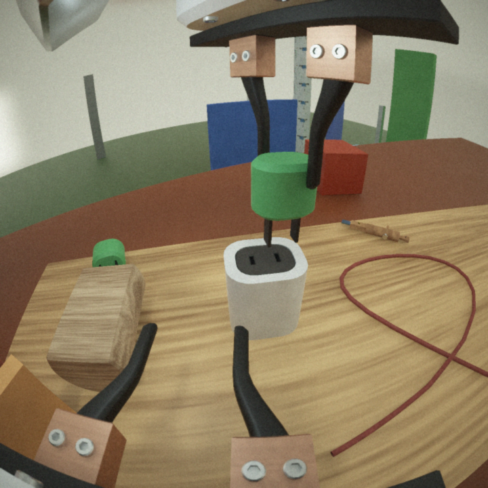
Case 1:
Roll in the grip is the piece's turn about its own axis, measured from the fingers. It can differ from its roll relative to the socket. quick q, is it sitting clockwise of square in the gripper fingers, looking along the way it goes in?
yes
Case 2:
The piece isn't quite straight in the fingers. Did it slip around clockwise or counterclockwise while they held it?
It slipped around clockwise, 23.2 degrees.
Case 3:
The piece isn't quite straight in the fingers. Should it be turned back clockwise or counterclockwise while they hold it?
It should be turned back counterclockwise, 23.2 degrees.
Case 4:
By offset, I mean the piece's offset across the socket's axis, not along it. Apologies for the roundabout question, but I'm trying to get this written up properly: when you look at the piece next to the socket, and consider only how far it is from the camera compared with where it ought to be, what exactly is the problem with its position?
It's too close to the camera
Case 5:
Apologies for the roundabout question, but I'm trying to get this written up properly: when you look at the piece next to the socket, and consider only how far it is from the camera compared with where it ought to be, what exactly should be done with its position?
Move it farther from the camera
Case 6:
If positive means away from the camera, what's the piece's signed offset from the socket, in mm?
-4.5 mm
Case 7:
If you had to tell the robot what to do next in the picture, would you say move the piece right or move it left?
I'd say move it left.
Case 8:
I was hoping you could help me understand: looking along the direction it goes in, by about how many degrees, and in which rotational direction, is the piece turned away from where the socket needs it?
6.5° counterclockwise
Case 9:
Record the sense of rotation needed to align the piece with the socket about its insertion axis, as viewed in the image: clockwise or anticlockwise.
clockwise
